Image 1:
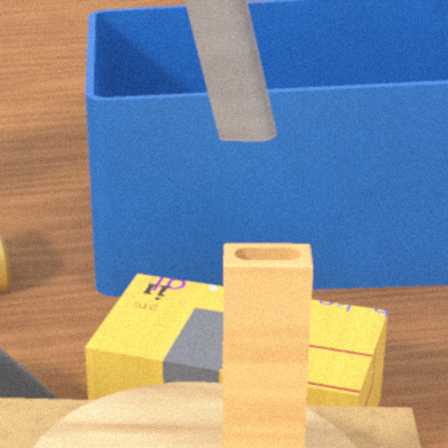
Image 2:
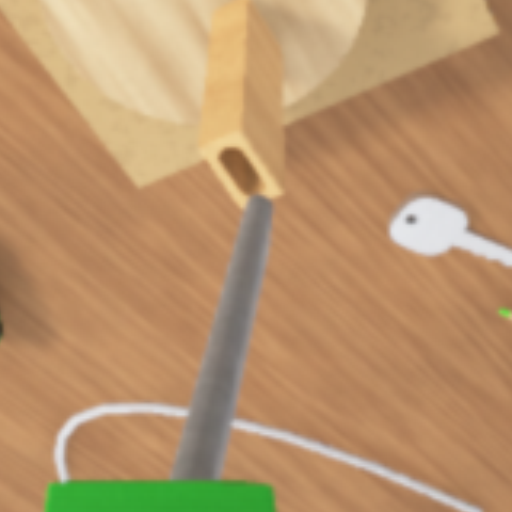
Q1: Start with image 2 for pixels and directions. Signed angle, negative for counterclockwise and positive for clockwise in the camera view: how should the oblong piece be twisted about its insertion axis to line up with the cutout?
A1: -33°
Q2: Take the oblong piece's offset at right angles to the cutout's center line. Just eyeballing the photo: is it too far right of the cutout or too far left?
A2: It's too far right.
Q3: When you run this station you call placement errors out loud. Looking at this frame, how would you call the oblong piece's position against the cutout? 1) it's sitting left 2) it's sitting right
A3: 2
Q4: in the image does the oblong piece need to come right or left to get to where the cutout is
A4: left
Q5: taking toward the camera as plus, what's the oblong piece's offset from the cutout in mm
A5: +5.6 mm
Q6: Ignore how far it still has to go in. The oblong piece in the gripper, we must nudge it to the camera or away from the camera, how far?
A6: Away from the camera, 5.6 mm.
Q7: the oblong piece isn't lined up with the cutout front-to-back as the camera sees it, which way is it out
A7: forward, toward the camera
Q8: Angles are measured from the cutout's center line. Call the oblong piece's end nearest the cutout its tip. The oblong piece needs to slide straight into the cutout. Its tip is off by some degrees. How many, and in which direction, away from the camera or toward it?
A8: 11 degrees, away from the camera.
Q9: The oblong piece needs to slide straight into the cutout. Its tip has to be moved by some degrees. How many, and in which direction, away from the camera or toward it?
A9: 11 degrees, toward the camera.
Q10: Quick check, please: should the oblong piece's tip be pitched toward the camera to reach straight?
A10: Yes
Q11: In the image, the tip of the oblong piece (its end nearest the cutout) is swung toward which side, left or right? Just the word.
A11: right
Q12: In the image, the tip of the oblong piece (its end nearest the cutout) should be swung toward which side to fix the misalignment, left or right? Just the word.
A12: left
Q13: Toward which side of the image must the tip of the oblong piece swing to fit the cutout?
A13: Left
